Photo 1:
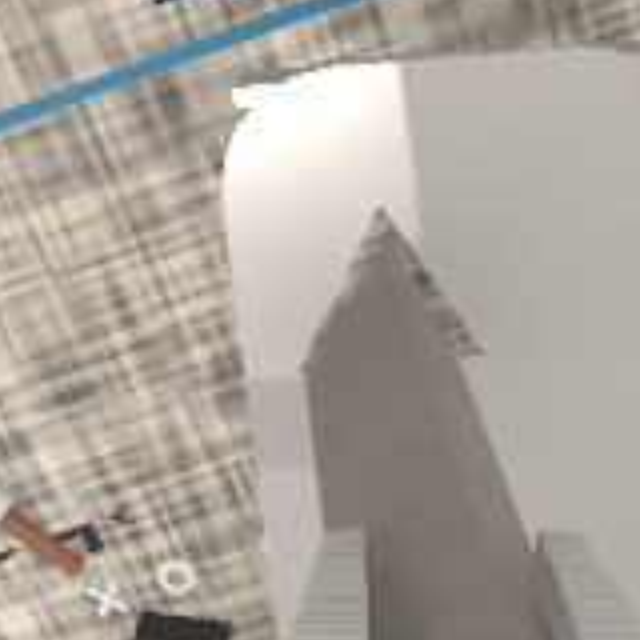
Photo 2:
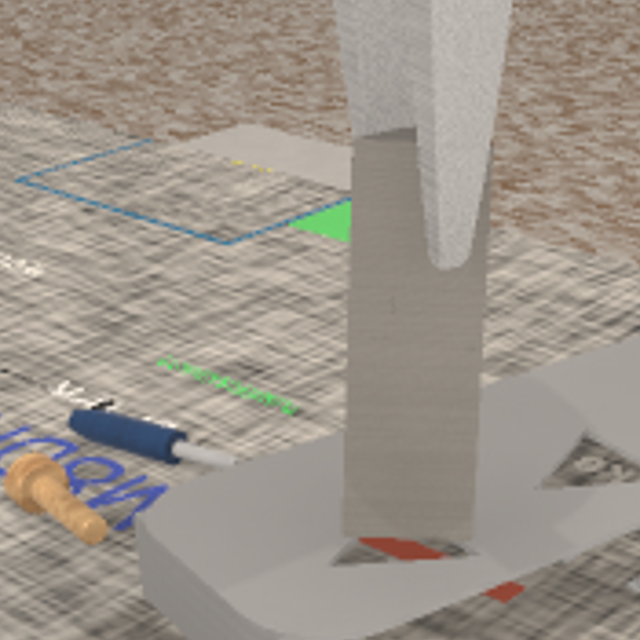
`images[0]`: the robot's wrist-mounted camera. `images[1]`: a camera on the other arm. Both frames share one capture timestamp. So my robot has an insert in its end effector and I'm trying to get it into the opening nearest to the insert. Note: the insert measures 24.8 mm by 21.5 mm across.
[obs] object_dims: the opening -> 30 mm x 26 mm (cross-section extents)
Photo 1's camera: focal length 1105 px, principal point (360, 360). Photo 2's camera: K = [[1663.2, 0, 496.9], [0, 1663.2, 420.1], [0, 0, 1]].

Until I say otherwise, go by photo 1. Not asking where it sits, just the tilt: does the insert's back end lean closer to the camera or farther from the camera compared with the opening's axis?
Farther

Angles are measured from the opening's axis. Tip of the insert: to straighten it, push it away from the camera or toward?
Away

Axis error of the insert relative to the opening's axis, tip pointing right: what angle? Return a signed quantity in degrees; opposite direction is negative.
-2.8

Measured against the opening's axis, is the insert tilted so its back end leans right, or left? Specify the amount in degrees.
Right, 2.8 degrees

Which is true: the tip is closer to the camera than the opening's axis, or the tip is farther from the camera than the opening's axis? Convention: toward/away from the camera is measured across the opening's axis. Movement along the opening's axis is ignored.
Farther

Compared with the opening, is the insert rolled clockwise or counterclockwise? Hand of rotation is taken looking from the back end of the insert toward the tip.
Clockwise
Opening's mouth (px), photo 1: (387, 312)
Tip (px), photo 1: (383, 326)
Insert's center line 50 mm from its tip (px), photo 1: (436, 520)
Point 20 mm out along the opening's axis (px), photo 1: (396, 358)
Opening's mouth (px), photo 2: (400, 538)
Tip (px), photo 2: (407, 524)
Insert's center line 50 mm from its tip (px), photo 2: (417, 273)
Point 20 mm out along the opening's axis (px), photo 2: (396, 446)
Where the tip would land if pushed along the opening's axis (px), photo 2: (408, 538)
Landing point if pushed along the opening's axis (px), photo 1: (382, 319)
